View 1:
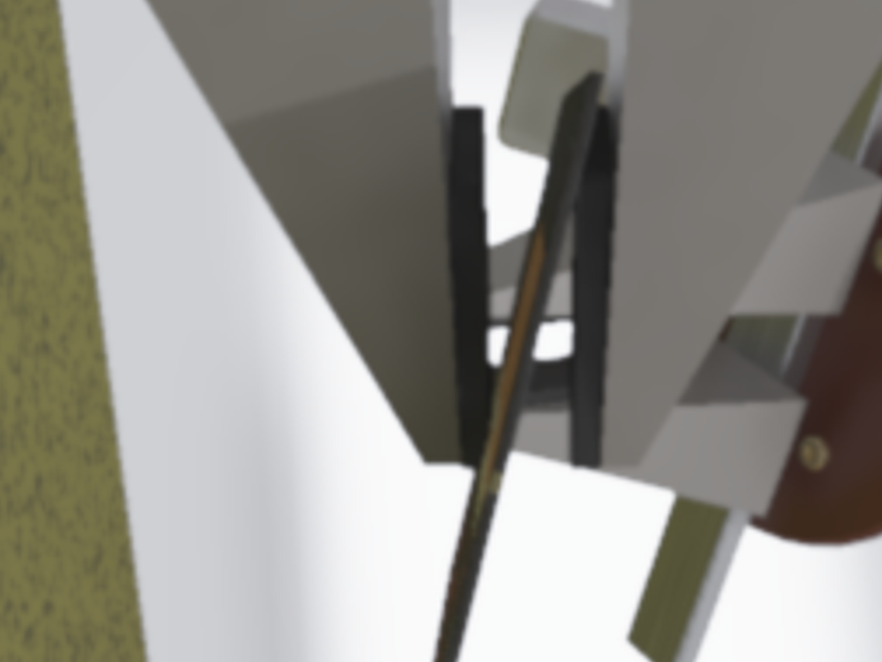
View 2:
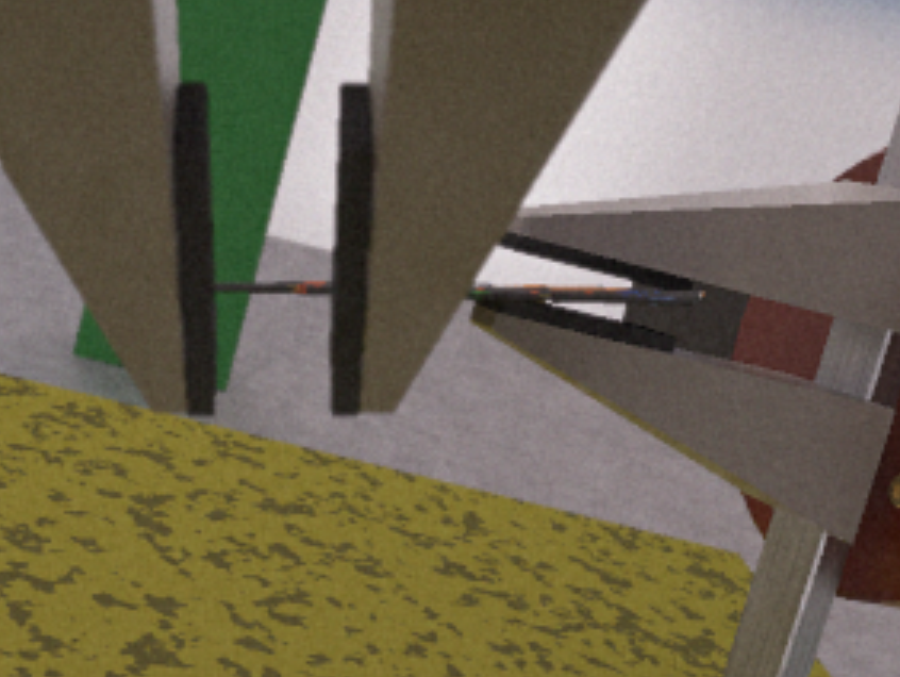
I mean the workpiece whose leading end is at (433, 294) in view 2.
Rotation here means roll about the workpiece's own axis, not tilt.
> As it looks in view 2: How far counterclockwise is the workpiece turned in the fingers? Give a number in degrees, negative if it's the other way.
13.7

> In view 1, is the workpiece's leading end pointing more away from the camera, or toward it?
away

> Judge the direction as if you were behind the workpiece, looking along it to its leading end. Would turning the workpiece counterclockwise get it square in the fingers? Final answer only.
yes

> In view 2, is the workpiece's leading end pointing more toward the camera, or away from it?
toward
